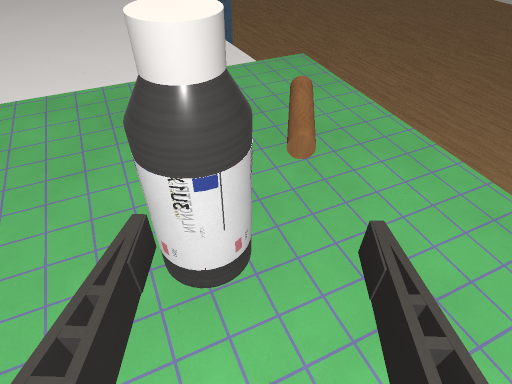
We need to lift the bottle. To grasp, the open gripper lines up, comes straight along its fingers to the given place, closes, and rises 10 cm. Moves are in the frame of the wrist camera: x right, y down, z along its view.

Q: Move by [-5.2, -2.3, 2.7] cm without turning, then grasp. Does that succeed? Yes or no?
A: No

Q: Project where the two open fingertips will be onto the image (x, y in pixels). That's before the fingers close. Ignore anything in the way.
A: [42, 165] and [209, 170]

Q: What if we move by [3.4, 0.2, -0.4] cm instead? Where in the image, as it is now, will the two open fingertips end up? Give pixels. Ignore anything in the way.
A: [258, 237] and [479, 244]

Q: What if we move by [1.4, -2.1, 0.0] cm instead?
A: [195, 166] and [406, 171]
